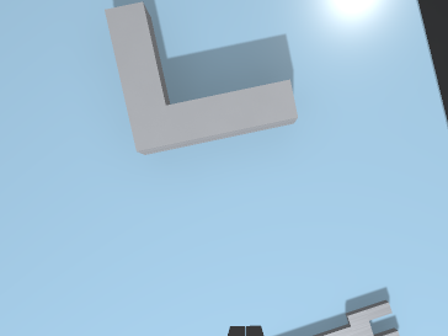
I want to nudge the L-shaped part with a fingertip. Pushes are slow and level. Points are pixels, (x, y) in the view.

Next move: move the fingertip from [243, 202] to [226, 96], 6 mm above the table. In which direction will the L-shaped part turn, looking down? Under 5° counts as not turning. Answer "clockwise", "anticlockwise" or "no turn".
anticlockwise
